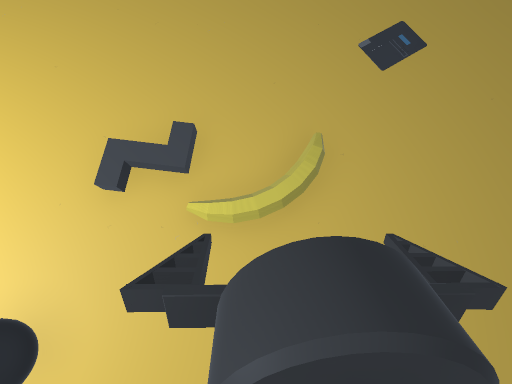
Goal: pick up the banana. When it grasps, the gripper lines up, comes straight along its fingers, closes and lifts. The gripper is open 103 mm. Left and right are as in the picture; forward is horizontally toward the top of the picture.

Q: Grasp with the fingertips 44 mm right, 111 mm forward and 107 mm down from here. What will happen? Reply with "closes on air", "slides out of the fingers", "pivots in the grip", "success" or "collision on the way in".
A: closes on air
